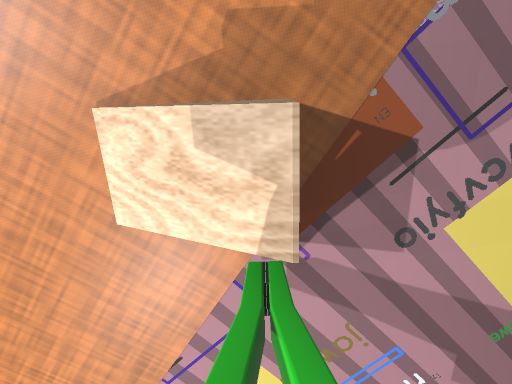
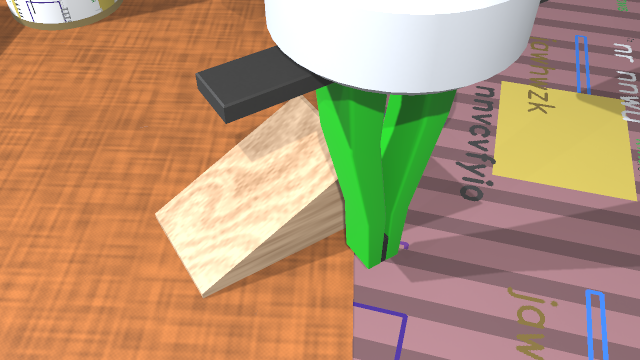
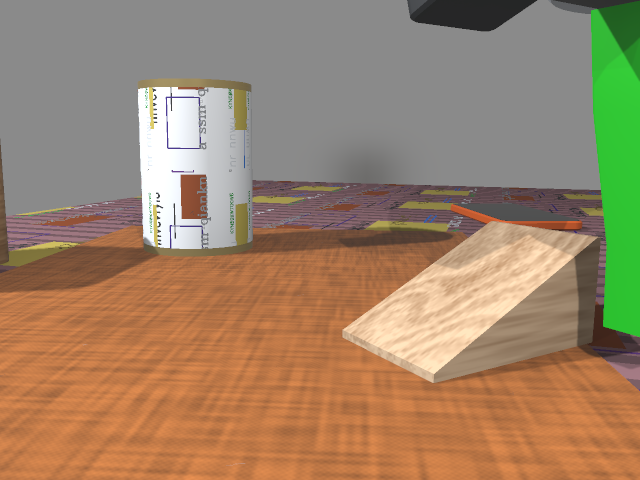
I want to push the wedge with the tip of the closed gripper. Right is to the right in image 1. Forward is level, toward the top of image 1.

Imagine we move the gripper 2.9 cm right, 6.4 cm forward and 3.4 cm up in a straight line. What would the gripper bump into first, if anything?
The wedge
